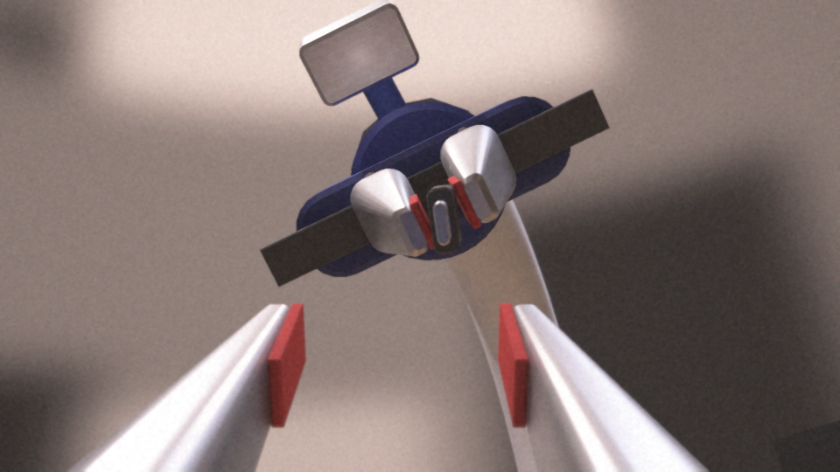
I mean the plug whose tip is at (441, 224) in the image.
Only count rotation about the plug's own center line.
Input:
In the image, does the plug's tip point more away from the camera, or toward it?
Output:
Toward
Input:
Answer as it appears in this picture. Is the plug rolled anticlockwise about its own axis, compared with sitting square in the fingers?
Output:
No
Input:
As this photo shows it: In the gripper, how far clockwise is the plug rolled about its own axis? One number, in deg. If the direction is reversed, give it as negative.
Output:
18
